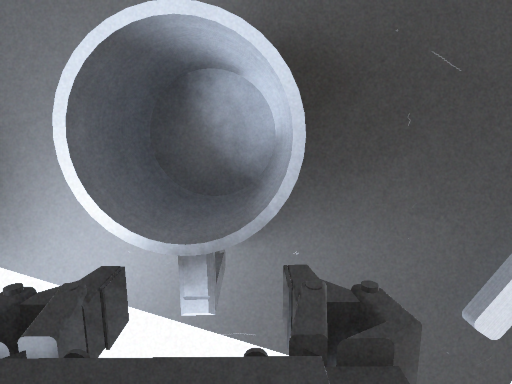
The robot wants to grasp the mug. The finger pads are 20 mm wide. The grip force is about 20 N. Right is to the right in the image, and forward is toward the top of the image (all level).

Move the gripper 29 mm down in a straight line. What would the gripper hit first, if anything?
Nothing
